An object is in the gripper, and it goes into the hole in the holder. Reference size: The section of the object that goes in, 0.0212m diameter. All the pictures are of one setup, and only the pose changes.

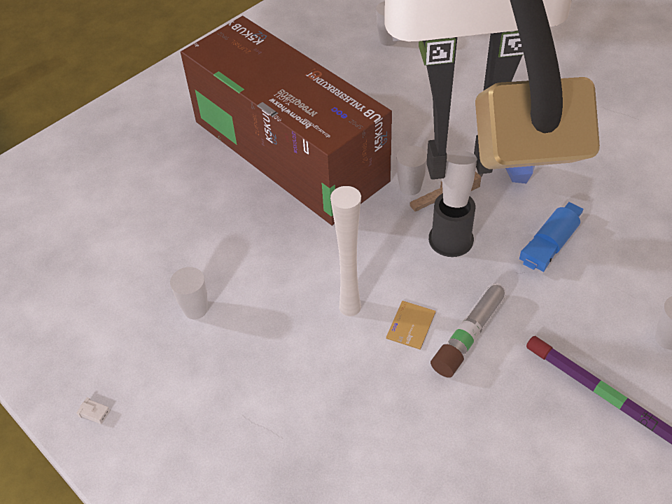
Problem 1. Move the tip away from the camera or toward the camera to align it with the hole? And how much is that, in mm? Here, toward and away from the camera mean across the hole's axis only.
0.0 mm

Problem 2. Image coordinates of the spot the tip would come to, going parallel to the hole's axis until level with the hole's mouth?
(454,205)

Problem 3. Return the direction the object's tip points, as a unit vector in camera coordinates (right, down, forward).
[-0.02, 0.85, 0.53]

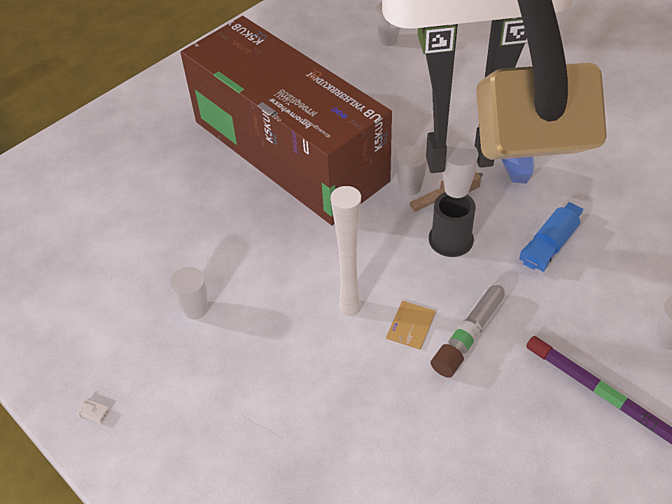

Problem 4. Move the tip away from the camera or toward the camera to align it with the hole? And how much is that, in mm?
0.0 mm

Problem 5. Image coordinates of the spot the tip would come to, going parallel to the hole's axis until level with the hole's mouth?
(454,205)

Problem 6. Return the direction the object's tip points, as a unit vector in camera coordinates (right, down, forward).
[0.04, 0.62, 0.78]

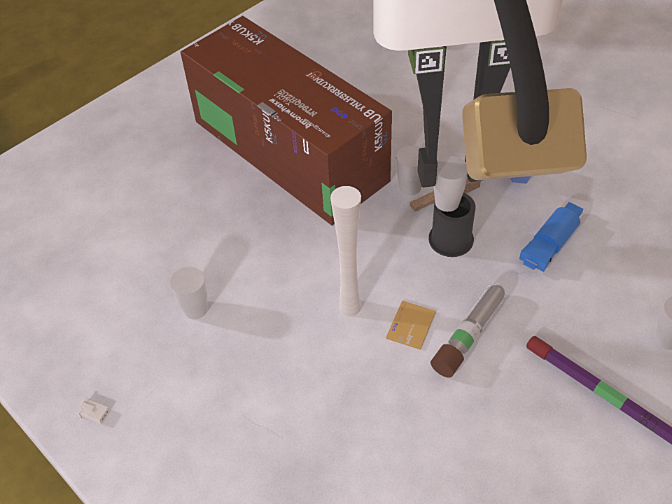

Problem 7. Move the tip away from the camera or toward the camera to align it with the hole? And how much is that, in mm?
toward, 1.5 mm

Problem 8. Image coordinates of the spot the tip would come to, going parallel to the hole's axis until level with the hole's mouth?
(446,203)

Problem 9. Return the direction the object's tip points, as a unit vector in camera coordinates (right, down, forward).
[0.02, 0.65, 0.76]

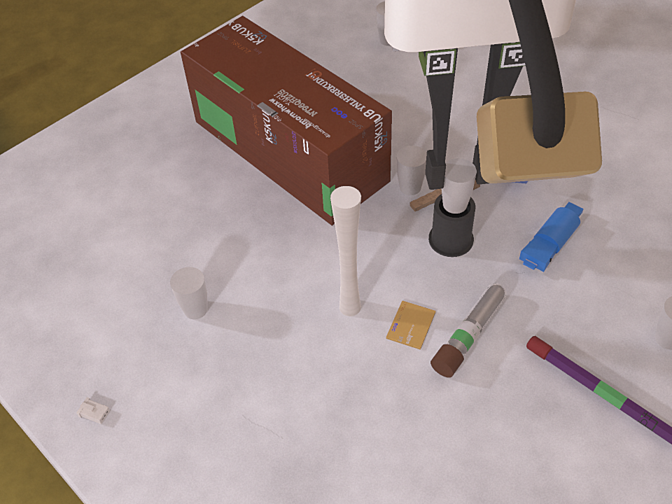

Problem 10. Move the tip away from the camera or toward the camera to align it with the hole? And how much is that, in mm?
0.0 mm

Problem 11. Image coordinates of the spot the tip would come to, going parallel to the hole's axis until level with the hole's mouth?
(454,205)

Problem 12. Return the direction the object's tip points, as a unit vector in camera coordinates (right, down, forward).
[0.03, 0.62, 0.78]

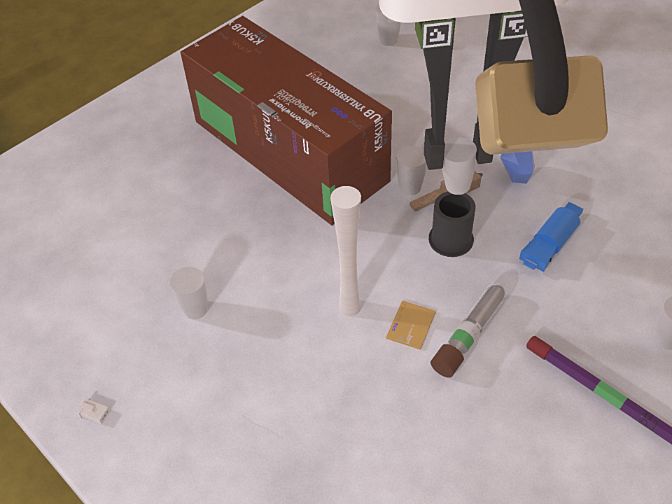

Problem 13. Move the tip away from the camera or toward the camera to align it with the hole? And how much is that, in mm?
away, 1.9 mm

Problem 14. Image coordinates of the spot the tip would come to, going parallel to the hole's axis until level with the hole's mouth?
(455,208)

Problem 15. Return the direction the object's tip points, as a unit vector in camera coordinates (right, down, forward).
[0.11, 0.62, 0.78]

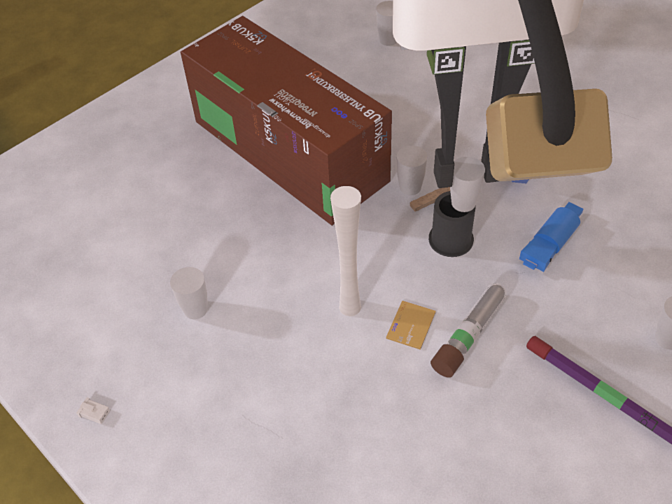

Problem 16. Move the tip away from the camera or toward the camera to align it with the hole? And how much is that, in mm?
toward, 1.7 mm

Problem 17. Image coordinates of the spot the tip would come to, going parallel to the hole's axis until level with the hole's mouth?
(463,204)

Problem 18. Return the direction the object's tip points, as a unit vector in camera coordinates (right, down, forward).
[0.04, 0.62, 0.78]

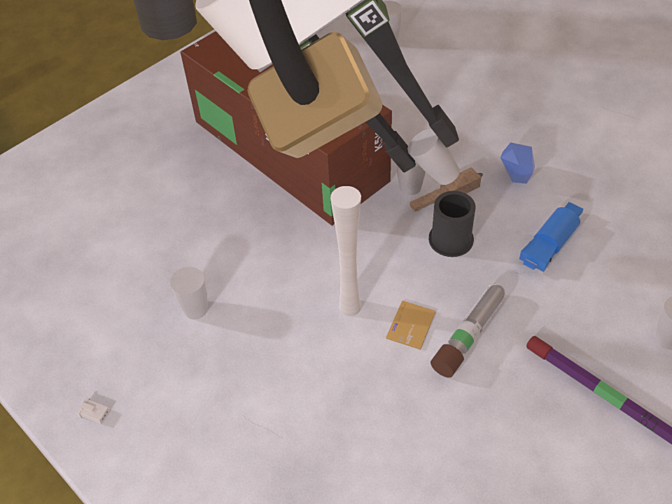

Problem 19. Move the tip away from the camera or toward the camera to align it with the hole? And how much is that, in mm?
away, 2.1 mm

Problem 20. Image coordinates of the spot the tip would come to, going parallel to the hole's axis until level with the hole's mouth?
(445,207)

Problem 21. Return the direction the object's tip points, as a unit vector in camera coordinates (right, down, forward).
[0.58, 0.56, 0.59]

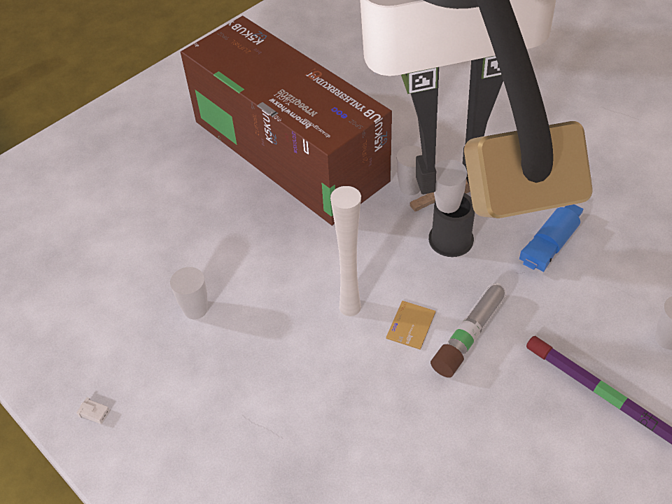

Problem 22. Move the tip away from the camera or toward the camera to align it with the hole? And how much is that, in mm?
toward, 0.7 mm

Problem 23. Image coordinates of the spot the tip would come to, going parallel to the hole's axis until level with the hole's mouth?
(447,204)

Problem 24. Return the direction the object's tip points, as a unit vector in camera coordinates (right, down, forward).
[0.08, 0.55, 0.83]
